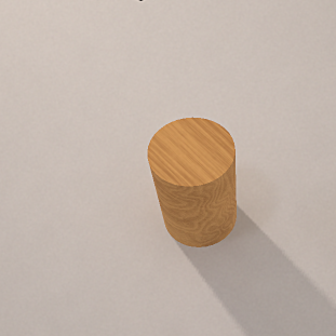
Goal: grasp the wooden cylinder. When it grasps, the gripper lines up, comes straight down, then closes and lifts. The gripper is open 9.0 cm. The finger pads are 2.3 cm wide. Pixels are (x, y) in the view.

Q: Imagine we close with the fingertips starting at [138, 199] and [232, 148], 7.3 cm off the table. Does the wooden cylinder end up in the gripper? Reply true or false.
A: true
